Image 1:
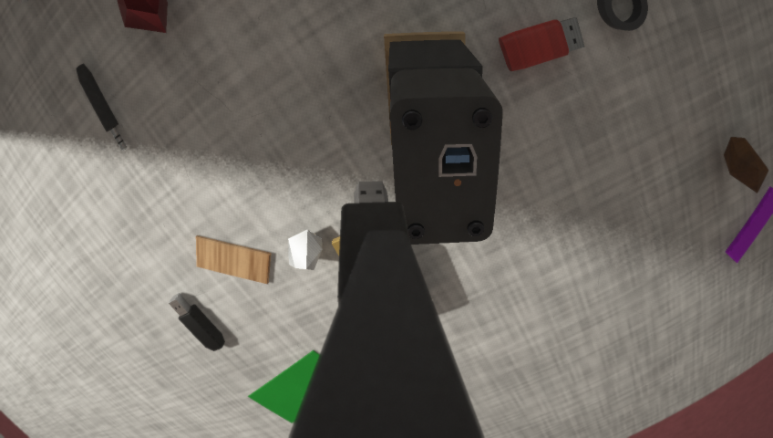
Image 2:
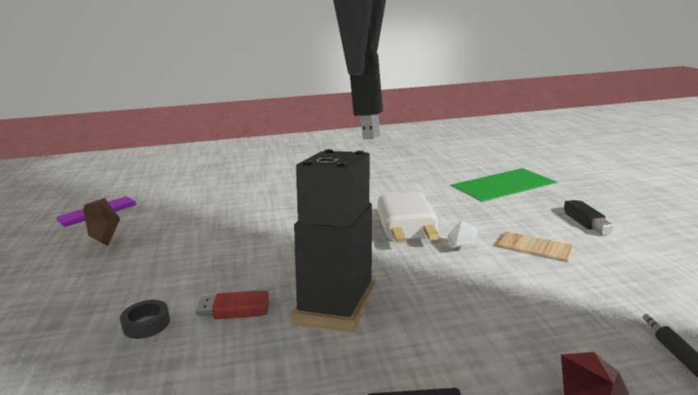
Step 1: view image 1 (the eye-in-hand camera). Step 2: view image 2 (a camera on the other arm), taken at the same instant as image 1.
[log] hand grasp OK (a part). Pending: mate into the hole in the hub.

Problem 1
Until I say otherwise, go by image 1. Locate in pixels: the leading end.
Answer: (370, 194)
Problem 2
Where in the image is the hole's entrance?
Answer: (458, 160)
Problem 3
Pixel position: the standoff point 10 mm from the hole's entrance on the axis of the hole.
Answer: (463, 178)
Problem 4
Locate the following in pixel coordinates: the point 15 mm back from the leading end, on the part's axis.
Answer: (373, 228)
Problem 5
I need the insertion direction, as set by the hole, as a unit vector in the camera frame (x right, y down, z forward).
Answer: [0.02, -0.57, 0.82]
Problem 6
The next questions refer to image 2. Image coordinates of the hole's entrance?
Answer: (326, 160)
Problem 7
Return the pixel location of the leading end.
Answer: (370, 137)
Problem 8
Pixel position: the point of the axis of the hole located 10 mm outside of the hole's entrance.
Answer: (326, 141)
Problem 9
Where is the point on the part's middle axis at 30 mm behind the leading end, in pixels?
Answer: (365, 77)
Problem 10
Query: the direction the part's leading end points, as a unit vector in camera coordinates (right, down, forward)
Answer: [0.10, 0.96, 0.28]
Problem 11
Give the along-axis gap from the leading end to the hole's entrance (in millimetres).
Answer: 12.2 mm
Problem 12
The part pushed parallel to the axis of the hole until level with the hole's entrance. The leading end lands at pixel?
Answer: (370, 161)
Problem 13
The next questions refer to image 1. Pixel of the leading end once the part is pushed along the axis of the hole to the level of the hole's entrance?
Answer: (372, 170)
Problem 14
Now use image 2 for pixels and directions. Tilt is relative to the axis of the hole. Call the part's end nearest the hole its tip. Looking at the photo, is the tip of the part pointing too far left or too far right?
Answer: It's pointing too far right.
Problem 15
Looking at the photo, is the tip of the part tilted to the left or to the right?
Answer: To the right.
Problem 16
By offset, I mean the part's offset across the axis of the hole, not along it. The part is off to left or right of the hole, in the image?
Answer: Right
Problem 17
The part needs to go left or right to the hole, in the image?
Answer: Left
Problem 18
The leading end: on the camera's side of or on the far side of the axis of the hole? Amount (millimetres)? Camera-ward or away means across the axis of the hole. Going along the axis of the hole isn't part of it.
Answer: Camera's side, 4.4 mm
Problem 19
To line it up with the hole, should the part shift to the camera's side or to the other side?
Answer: the other side
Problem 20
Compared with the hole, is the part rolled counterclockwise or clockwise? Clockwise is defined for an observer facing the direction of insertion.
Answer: Clockwise
